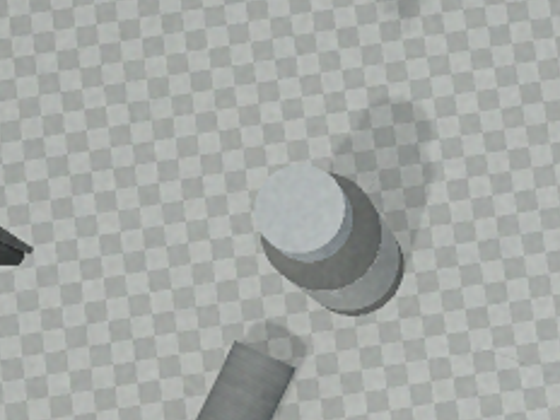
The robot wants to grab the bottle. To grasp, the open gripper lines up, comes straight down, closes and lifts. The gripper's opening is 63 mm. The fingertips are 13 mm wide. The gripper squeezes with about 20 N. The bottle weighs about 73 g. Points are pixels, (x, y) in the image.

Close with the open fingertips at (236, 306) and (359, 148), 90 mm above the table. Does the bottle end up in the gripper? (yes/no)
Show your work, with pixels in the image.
Way in: clear.
The fingers overlap it by 8 mm from their tips.
Width at the pads: 27 mm
Once gripped, the pads press on it head-on.
Weight: about 73 g
Center of mass: (332, 243), 0 mm horizontally from the middle of where it's gripped
The pads can hold that.
Answer: yes
